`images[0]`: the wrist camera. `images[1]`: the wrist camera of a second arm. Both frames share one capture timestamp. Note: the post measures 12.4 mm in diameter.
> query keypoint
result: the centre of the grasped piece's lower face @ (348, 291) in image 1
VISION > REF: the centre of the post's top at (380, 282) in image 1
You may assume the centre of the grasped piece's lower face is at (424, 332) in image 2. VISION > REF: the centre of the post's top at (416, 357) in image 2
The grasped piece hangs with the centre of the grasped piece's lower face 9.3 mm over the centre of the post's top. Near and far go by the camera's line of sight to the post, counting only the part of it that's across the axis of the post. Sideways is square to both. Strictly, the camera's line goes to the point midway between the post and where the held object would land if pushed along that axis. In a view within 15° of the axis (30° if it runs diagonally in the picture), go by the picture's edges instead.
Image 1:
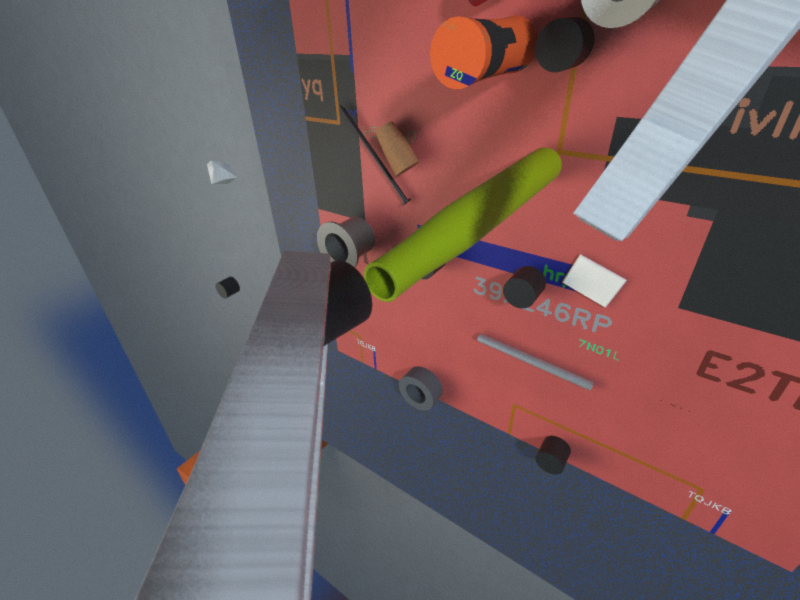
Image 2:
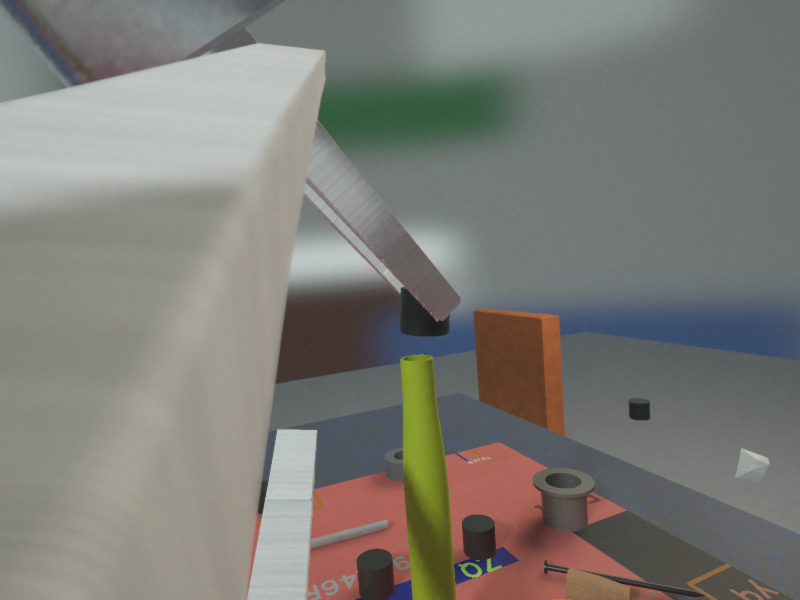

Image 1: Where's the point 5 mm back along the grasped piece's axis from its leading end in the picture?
(334, 299)
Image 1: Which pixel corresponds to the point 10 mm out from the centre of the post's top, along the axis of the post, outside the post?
(357, 299)
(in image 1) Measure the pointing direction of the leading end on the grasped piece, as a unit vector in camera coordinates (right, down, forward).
[0.64, -0.39, 0.67]
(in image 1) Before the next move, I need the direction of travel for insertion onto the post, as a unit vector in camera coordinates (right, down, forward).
[0.58, -0.46, 0.67]
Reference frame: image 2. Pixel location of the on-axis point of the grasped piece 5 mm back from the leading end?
(424, 318)
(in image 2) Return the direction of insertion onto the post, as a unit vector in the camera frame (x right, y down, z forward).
[0.08, 0.99, 0.08]
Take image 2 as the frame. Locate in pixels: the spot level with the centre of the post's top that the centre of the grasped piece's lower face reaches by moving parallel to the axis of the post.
(426, 356)
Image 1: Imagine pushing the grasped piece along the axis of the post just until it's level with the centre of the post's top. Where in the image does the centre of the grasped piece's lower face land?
(369, 277)
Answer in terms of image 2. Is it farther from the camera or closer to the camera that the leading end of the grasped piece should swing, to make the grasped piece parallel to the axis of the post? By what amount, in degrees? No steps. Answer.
2° closer
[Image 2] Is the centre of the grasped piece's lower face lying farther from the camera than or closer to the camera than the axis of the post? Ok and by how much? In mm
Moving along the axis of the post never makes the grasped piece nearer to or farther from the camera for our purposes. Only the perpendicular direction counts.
1.0 mm farther
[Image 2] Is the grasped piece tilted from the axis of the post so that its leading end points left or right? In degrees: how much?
5° left
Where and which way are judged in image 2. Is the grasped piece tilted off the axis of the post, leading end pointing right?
No
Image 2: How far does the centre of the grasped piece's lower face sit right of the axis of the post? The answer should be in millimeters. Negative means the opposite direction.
3.6
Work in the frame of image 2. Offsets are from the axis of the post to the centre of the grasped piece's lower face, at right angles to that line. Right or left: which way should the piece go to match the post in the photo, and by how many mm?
Left, 3.6 mm
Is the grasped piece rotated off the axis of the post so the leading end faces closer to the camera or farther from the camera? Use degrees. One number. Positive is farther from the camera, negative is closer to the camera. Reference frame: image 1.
0
